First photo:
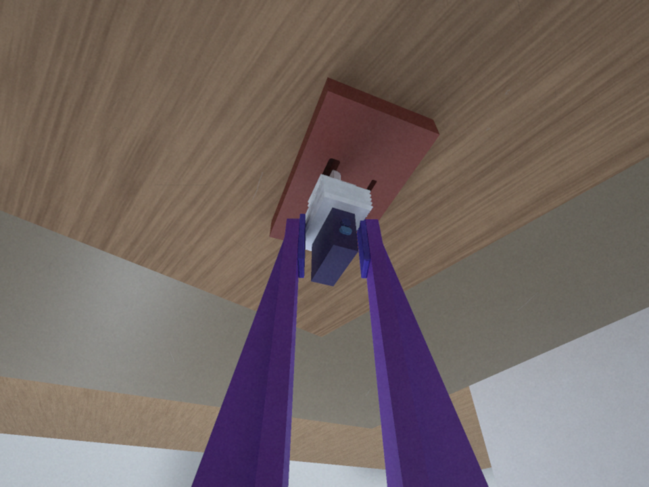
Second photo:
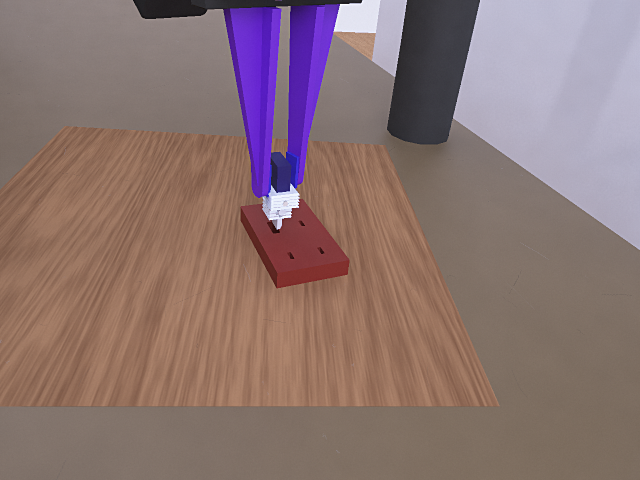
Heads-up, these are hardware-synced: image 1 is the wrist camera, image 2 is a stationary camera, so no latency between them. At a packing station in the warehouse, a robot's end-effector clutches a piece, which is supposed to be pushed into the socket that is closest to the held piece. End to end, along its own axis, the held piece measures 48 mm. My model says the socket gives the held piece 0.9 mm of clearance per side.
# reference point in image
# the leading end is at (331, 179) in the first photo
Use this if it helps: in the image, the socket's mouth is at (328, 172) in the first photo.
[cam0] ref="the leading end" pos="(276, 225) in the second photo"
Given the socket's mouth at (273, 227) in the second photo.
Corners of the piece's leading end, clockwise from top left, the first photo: (332, 169), (337, 171), (329, 187), (324, 186)
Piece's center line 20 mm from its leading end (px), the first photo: (331, 210)
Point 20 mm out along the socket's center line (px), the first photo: (329, 203)
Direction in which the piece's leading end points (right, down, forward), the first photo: [0.00, -0.74, 0.67]
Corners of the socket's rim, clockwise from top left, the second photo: (266, 222), (273, 221), (280, 232), (273, 233)
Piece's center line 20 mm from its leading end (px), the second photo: (277, 199)
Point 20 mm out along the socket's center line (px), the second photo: (274, 201)
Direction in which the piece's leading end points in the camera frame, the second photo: [-0.09, 0.83, 0.54]
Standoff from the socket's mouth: 2 mm
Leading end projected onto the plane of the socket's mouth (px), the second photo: (276, 228)
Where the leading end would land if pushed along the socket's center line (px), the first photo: (330, 176)

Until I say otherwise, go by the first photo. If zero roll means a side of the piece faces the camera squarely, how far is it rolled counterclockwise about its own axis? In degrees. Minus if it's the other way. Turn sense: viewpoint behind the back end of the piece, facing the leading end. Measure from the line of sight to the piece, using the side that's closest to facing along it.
-24

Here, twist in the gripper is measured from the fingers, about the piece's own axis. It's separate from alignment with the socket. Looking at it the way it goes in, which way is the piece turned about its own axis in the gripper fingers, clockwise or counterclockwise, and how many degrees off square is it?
20° clockwise

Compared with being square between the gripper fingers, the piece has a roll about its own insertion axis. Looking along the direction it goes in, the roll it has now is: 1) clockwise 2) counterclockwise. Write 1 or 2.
1

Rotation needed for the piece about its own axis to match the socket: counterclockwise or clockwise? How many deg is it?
0 deg

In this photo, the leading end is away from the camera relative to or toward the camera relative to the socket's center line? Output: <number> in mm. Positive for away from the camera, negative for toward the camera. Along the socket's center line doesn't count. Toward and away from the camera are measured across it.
2

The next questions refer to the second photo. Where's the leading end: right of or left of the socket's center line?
Right
